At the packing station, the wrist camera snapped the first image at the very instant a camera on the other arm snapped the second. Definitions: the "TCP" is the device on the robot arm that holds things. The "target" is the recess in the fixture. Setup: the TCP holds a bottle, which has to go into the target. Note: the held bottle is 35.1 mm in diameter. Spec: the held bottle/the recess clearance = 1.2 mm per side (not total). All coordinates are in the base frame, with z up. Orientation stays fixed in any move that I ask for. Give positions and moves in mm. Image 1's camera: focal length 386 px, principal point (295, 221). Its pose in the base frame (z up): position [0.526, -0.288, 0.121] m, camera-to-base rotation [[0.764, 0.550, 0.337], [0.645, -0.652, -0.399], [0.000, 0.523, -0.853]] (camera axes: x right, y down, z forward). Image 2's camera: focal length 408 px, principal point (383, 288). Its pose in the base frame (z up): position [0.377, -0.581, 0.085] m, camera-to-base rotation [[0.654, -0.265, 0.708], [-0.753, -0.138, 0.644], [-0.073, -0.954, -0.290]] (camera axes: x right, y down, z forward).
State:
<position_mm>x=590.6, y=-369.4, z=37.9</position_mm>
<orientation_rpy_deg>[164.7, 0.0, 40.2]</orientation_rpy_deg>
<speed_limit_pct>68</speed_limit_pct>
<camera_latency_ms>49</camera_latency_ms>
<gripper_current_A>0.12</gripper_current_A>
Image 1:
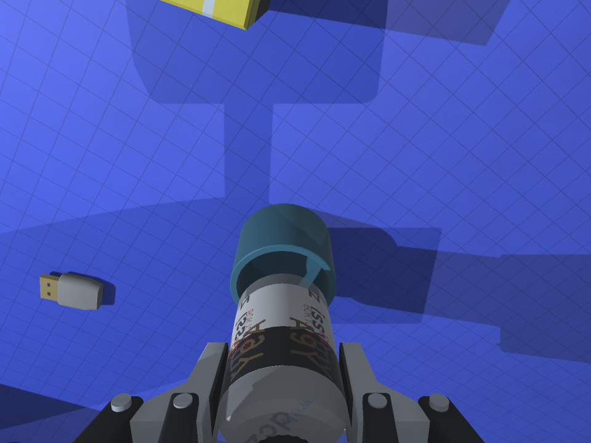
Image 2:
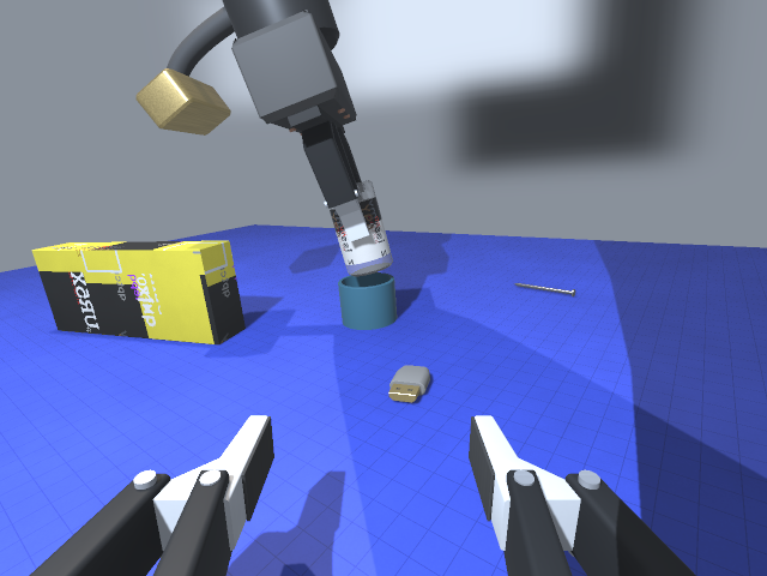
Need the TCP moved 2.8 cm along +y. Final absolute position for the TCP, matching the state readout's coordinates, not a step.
x=590.6, y=-341.4, z=37.9
